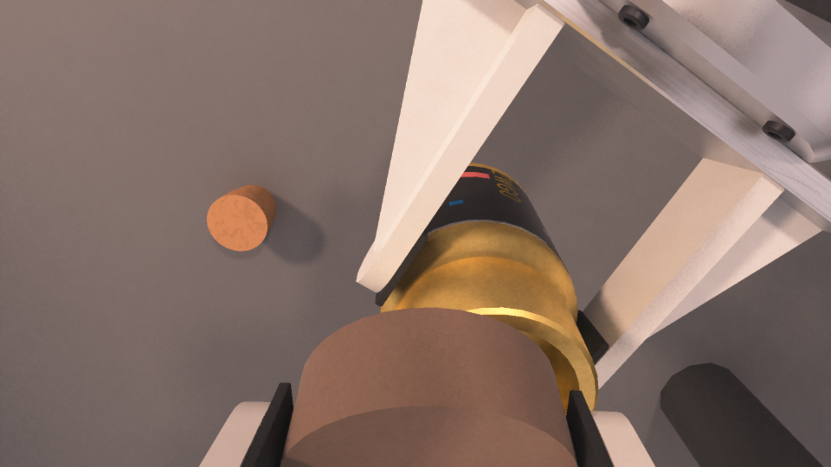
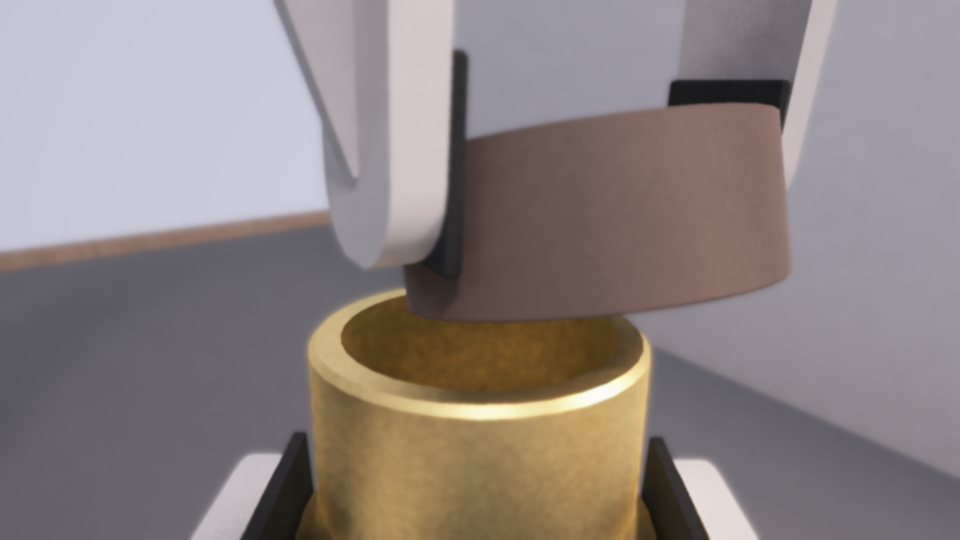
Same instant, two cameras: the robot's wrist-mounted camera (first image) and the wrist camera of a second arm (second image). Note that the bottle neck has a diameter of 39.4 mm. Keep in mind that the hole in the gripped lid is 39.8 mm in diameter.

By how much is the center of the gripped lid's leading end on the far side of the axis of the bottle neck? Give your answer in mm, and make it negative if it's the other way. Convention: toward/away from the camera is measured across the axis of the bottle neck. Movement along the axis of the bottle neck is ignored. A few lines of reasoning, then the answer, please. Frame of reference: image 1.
Image 1: leading end at (427, 394), bottle neck at (490, 400)
Image 2: leading end at (587, 285), bottle neck at (479, 327)
Let g be the gap along the axis, d the offset away from image 1's camera, and s the offset to the right in image 1
s ≈ -11.0 mm
In image 1 it looks -2.1 mm out along the axis: 0.69 g + 0.72 d + 0.06 s = -2.1
In image 2 it looks 5.2 mm out along the axis: 0.93 g + 0.28 d - 0.22 s = 5.2
Solving: g = 5.0 mm, d = -6.8 mm
Answer: -6.8
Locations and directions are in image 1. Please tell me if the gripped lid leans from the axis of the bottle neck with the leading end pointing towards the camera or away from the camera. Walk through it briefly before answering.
If it were straight, the gripped lid would be seen about 42° from end-on
It's seen about 56° from end-on
Its rear end leans 56 - 42 = 14° away from the camera, so its leading end points towards the camera
Answer: towards
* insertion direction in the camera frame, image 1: [0.03, -0.41, 0.91]
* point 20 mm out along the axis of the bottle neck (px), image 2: (481, 156)
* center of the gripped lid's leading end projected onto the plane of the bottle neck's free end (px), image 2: (585, 324)
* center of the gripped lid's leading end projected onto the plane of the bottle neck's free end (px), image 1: (427, 374)
